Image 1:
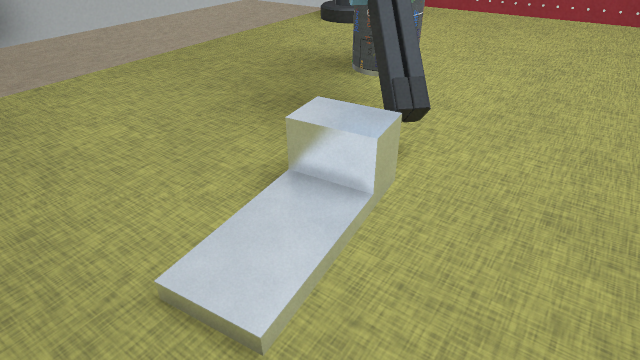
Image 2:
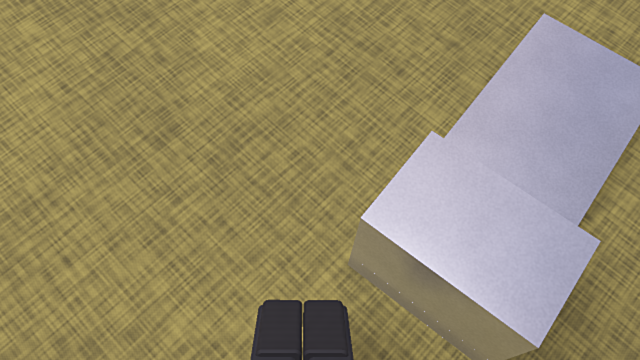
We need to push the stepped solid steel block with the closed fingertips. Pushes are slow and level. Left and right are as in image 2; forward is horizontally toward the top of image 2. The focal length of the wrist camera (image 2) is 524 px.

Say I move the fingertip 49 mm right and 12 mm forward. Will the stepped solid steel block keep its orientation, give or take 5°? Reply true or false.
false

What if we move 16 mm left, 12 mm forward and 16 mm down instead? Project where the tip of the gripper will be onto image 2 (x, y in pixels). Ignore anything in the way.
(249, 304)
